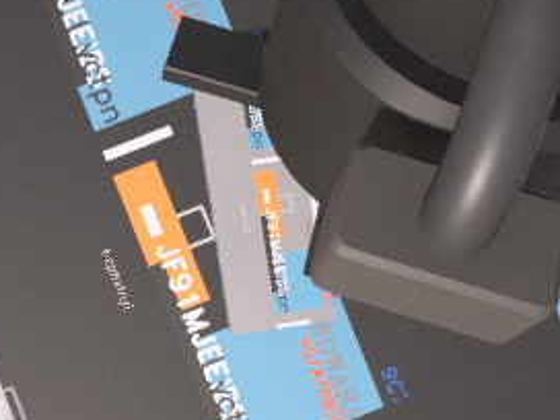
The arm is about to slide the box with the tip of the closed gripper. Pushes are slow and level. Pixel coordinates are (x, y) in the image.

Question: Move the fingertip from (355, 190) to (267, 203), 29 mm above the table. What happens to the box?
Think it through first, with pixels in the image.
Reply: In the image, it goes mostly left.
The center of mass is at (261, 204).
The push's line passes through the center of mass.
Pushing left, through the center of mass, slides it with almost no turn.
Answer: It slides along with almost no turn.
